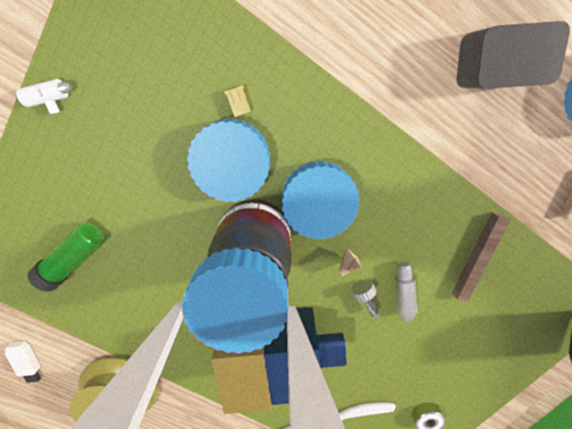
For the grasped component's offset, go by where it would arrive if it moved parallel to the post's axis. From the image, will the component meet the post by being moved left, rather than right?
No
